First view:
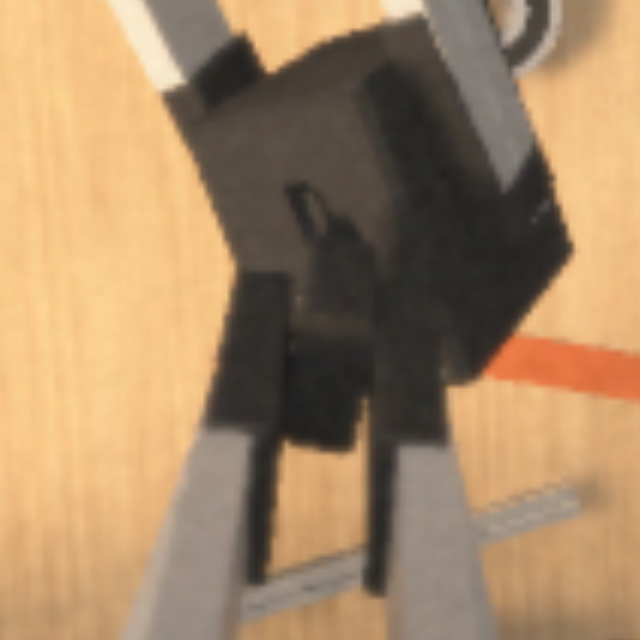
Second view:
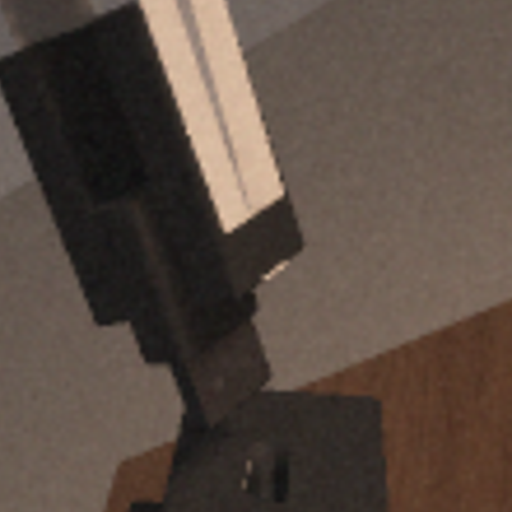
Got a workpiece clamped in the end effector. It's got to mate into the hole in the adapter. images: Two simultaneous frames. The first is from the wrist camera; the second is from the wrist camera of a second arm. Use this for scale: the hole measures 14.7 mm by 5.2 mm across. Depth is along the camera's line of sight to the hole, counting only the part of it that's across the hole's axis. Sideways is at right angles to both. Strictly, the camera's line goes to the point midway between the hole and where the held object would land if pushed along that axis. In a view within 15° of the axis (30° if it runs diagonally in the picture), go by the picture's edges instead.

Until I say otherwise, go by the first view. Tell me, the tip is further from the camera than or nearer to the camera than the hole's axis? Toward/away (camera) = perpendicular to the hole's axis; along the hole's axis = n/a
nearer
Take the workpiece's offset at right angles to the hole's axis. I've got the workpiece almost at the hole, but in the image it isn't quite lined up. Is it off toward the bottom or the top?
bottom
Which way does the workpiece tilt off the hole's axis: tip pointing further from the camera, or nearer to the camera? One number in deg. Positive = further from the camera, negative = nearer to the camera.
18
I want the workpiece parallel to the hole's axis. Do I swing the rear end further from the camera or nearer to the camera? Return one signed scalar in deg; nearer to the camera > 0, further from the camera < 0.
-18
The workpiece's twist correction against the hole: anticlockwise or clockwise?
The twist correction is anticlockwise.
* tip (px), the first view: [336, 268]
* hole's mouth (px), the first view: [321, 236]
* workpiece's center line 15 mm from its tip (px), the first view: [332, 325]
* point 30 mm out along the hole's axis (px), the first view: [200, 342]
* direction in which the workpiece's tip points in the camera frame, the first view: [0.10, -0.37, 0.92]
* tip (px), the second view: [229, 404]
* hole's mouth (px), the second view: [267, 468]
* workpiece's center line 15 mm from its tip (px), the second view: [187, 292]
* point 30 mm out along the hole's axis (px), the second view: [283, 240]
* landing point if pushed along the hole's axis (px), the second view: [226, 457]
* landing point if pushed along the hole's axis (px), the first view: [363, 243]
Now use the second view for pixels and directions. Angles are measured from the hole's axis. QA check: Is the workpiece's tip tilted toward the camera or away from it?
The tip is tilted 8° toward the camera.
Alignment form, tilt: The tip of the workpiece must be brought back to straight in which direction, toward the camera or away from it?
The tip must be brought back 8° away from the camera.
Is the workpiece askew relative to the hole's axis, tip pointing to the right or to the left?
right
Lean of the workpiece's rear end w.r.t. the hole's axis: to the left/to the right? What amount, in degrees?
22° left
